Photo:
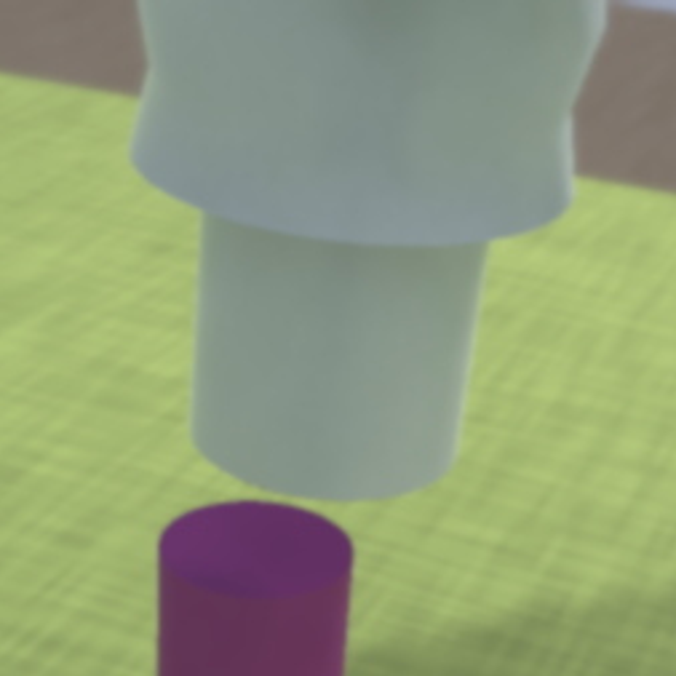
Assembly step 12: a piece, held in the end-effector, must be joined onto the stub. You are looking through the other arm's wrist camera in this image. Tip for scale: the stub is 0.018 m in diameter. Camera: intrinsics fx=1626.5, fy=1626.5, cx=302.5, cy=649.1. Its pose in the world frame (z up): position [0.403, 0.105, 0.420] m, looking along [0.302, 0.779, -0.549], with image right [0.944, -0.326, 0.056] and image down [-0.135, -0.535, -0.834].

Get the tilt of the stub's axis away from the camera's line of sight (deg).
60.2

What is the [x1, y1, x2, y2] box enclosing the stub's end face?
[158, 500, 354, 598]

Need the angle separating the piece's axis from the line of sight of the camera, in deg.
63.5

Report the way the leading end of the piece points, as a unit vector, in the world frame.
[-0.03, 0.02, -1.00]

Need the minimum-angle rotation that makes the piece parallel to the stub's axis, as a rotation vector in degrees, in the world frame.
[-1, -1, 0]

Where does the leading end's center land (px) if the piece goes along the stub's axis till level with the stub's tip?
(314, 559)

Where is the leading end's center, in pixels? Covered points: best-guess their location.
(323, 437)

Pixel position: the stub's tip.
(256, 546)

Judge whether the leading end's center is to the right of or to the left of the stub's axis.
Right

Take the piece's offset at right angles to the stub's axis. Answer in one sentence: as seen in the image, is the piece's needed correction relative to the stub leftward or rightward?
Its needed correction is leftward.

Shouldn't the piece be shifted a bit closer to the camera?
No

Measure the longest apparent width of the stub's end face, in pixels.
196

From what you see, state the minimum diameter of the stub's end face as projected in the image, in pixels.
97

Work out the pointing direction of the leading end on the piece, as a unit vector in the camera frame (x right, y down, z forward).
[-0.09, 0.82, 0.56]

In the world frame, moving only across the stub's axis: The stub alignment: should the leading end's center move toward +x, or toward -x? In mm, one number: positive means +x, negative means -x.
-4

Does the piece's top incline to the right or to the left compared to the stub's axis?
Right
